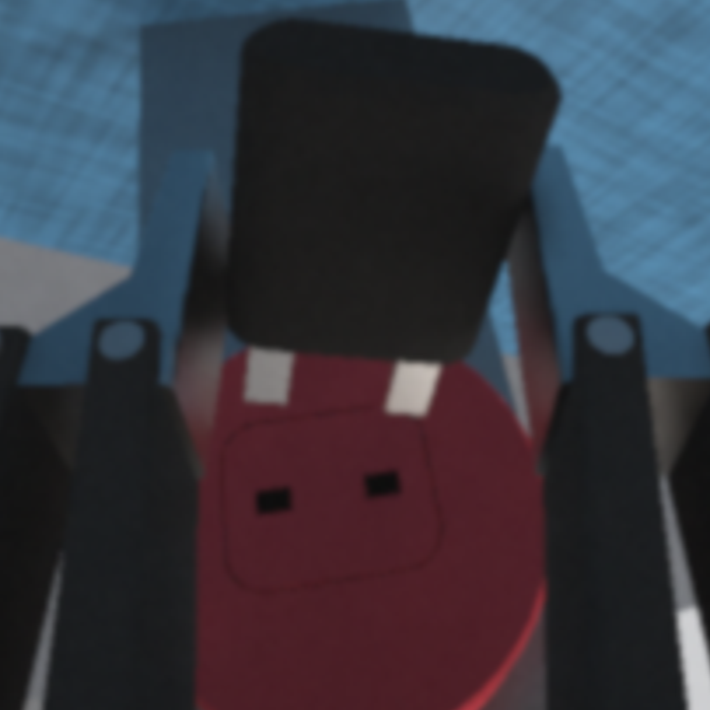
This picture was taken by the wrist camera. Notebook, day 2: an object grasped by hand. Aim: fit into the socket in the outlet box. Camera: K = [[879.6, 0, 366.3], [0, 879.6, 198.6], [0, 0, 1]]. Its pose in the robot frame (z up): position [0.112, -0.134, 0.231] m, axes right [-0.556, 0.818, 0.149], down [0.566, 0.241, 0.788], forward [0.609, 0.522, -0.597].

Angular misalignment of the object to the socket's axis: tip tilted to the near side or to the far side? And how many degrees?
11° to the near side
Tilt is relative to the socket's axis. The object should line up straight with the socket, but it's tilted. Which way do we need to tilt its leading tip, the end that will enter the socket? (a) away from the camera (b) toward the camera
a
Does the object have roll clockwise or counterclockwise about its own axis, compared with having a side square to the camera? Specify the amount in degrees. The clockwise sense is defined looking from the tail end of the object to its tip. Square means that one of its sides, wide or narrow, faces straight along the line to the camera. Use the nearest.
9° counterclockwise
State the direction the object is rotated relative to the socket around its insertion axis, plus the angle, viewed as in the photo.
clockwise, 9°
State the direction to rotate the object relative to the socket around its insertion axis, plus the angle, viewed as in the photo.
counterclockwise, 9°
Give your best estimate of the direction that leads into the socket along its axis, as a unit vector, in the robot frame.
[0.82, 0.57, 0.00]
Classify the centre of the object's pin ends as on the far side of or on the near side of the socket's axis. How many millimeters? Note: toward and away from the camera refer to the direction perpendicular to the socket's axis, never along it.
1.3 mm to the near side
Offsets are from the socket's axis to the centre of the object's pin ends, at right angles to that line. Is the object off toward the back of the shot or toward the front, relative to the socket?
Toward the front
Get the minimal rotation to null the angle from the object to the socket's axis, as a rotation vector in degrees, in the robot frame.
[-6, 9, 11]
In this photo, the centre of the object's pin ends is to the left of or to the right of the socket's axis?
right
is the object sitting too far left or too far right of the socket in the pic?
too far right
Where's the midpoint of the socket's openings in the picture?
(328, 492)
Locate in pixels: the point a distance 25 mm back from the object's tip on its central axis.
(357, 291)
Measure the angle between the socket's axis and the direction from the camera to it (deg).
19
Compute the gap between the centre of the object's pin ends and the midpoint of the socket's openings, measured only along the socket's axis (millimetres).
46.6
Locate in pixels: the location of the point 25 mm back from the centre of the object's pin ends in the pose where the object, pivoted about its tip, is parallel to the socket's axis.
(328, 321)
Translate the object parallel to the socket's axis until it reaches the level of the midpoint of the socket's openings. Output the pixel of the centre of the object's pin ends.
(344, 496)
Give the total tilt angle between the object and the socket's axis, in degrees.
15
